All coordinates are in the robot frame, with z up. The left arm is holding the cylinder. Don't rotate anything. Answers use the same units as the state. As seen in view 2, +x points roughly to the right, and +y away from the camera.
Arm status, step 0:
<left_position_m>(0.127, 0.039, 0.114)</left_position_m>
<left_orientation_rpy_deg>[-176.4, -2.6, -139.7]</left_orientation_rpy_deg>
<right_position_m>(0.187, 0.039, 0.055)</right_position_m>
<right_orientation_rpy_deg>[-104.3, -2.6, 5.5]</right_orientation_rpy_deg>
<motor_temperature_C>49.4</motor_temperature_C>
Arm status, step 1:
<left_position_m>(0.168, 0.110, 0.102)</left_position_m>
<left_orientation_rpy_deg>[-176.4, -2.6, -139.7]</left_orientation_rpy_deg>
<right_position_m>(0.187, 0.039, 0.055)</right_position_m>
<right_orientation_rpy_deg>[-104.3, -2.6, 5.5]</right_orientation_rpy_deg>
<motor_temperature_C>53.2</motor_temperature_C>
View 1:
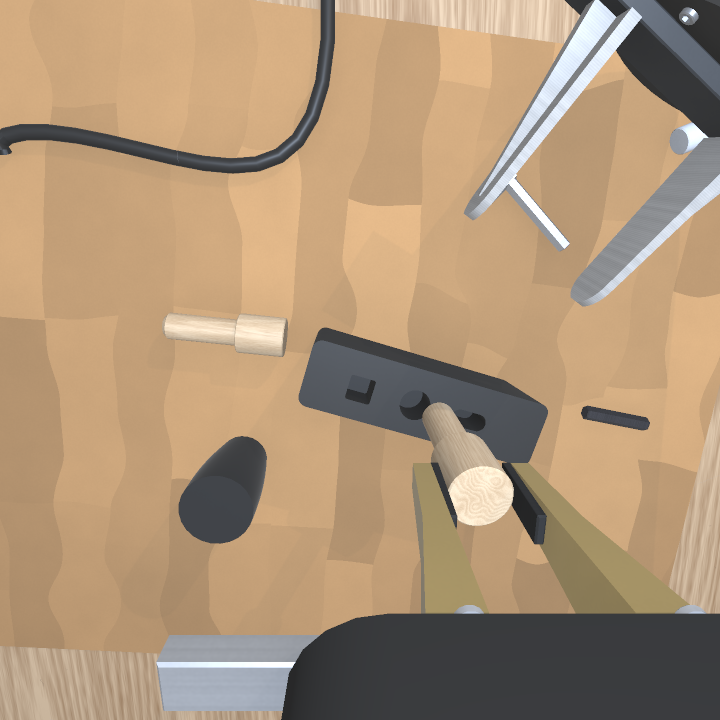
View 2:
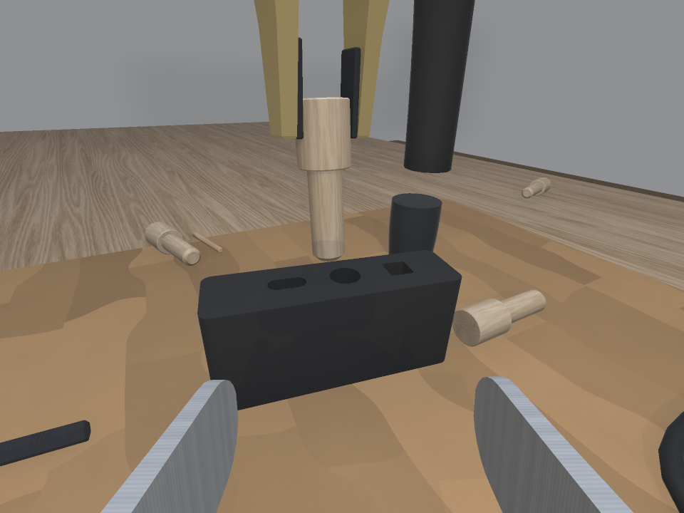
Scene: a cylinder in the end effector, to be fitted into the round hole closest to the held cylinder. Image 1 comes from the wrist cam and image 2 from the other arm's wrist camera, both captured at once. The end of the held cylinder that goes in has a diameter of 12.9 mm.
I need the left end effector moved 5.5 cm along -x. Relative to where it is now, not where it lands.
(-0.055, 0.000, 0.000)

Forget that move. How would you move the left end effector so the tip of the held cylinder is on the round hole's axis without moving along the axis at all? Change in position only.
(0.006, 0.004, 0.000)
